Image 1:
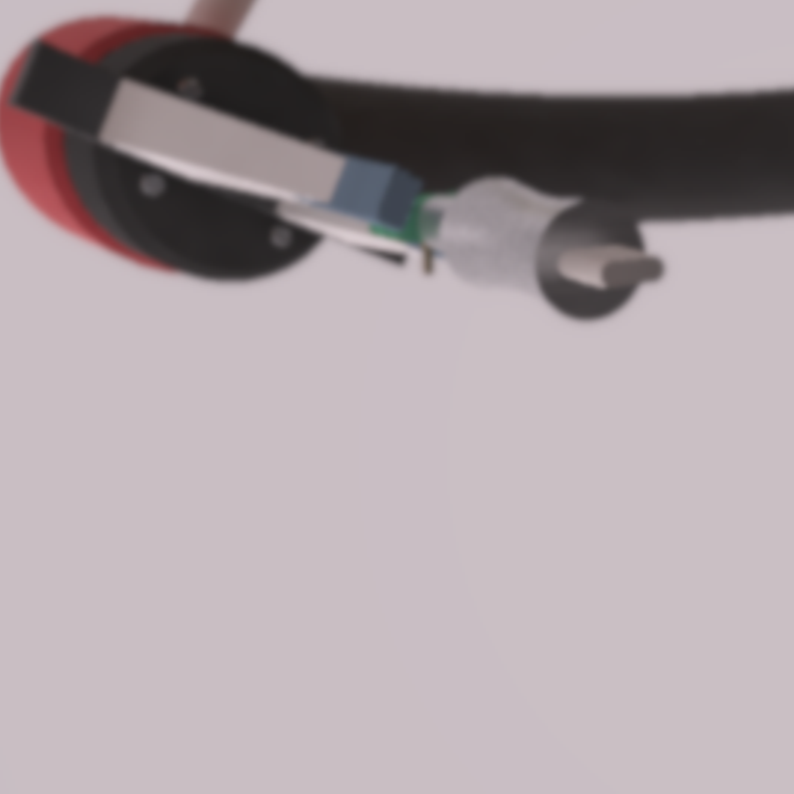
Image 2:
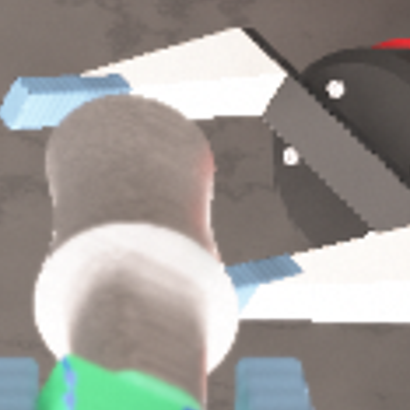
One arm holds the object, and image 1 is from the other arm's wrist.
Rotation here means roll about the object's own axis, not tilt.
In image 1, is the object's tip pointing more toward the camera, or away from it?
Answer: Toward

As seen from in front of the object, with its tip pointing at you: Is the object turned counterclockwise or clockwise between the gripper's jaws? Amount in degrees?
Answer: Counterclockwise, 27°

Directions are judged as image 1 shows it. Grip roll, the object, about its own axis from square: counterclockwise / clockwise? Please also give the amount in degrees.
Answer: Counterclockwise, 27°

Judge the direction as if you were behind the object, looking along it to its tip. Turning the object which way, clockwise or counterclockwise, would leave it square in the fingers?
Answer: Counterclockwise

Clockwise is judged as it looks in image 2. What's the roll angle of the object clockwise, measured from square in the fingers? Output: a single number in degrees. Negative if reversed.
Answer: 27
